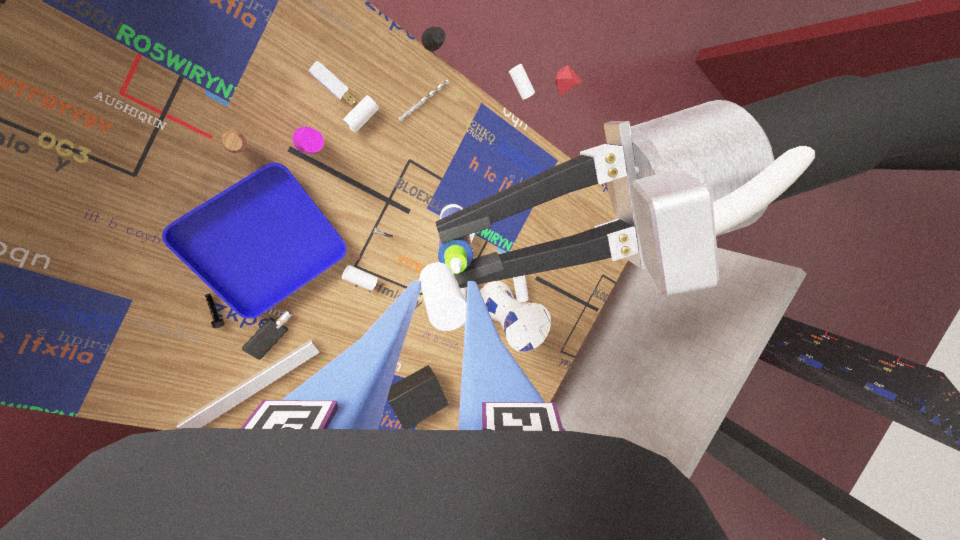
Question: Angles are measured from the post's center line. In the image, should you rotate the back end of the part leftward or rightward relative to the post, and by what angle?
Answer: Leftward, 10°
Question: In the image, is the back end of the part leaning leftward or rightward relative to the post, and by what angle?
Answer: Rightward, 10°
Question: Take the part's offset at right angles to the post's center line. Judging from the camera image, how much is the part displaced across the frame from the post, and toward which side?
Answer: 10.2 mm toward the left
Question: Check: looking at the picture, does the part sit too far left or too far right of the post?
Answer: Too far left
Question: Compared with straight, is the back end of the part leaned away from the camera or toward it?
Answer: Away from the camera
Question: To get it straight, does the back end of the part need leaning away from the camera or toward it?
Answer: Toward the camera
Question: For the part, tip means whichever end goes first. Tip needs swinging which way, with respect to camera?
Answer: Away from the camera.
